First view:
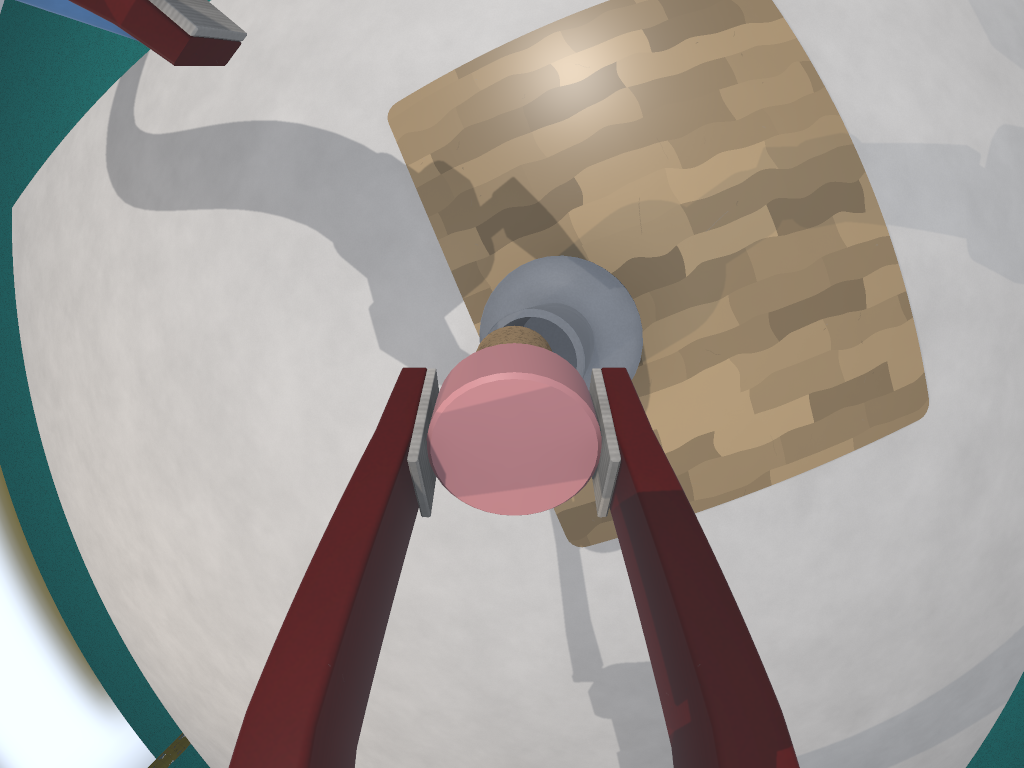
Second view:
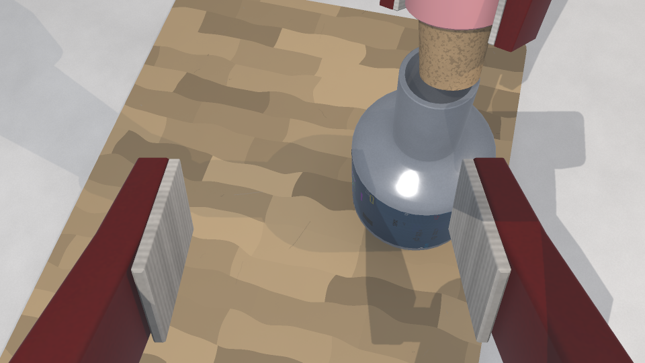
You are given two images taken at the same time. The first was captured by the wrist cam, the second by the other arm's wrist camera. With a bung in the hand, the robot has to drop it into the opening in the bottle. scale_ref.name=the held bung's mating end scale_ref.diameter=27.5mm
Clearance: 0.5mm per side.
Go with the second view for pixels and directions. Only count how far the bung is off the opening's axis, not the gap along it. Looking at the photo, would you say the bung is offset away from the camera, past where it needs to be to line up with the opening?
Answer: No

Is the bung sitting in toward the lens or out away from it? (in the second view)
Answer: in

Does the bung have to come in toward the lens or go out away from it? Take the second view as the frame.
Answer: out

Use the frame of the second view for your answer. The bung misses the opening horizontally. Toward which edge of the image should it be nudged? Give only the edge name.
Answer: left

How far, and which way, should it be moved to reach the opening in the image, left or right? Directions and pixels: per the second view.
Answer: 3.8 mm left

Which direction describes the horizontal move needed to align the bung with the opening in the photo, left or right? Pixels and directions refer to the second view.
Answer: Left

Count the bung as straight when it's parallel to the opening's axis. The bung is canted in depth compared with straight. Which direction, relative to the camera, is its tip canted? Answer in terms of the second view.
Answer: Toward the camera

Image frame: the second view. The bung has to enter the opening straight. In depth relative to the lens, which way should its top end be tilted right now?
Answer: Toward the lens

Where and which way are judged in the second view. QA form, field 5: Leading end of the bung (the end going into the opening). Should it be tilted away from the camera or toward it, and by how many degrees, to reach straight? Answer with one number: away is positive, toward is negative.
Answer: 19.3°

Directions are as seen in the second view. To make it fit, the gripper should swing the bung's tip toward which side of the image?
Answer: Left

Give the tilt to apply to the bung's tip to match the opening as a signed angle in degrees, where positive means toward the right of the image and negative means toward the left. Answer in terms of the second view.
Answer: -5.8°
